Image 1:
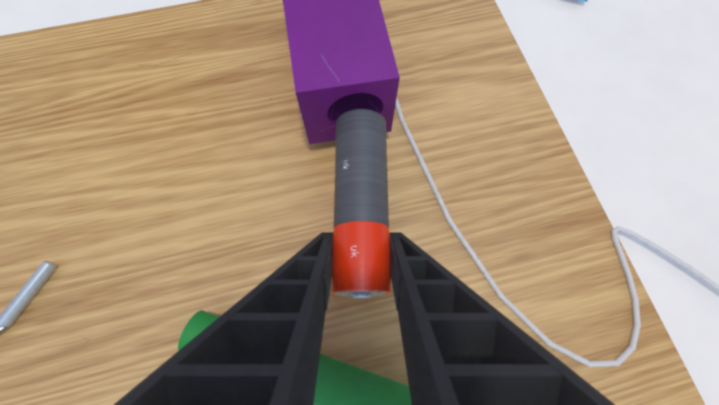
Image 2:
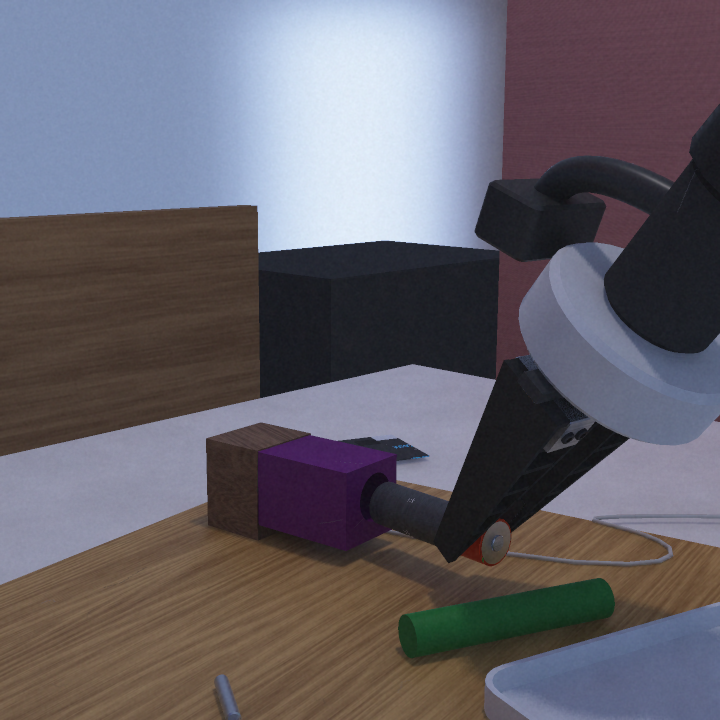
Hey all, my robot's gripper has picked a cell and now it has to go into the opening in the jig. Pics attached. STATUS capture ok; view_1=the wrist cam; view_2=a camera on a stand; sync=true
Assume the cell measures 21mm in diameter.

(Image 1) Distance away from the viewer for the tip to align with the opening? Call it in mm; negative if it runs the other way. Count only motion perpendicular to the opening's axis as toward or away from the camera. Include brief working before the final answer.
Image 1: tip at (361, 123), opening at (355, 111)
Image 2: tip at (384, 502), opening at (375, 497)
Let g be the gap along the axis, d the offset away from image 1's camera, and s the offset to the right in image 1
s ≈ 1.3 mm
In image 1 it looks 5.2 mm out along the axis: 0.82 g + 0.57 d = 5.2
In image 2 it looks 1.6 mm across the axis (down is positive): 0.87 d - 0.49 s = 1.6
Solving: g = 4.6 mm, d = 2.6 mm
So: -2.6
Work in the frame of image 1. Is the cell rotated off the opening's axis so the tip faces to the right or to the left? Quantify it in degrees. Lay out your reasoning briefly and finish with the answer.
Tip at (361, 123)
50 mm back along its center line: (361, 238)
If it were straight, that would be at (384, 236)
The difference has a component of 23.3 px to the left
At about 2.68 px/mm, that's 23.3 / 2.68 = 8.7 mm
Its back end leans asin(8.7 / 50) = 10° that way, so its tip points to the right
So: Right, 10°
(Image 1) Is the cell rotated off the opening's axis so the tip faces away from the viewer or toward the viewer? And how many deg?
Away, 1°
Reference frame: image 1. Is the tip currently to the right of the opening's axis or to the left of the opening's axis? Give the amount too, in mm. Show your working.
Tip at (361, 123), opening at (355, 111)
Gap along the axis ≈ 4.6 mm
Pushed straight in, it lands at (359, 114)
Its miss has a component of 3.1 px to the right
Scale that way ≈ 2.36 px/mm
Offset = 3.1 / 2.36 = 1.3 mm
So: Right, 1.3 mm
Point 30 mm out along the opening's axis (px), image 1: (368, 175)
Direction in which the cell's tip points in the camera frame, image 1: [0.00, -0.94, 0.35]
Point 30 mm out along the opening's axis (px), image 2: (427, 510)
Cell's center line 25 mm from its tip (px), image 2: (422, 516)
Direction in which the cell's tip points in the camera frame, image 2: [-0.67, -0.15, 0.73]
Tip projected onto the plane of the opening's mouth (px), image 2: (377, 500)
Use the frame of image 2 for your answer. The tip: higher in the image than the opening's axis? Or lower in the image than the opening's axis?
Lower
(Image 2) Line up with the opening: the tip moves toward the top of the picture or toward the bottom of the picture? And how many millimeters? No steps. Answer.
Up, 1.6 mm
